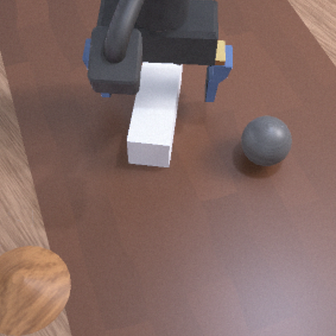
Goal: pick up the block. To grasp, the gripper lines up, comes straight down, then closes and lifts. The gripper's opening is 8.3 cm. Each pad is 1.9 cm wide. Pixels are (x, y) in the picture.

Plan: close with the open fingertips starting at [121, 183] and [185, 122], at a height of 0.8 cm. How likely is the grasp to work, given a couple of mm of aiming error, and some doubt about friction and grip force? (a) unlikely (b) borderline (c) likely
a
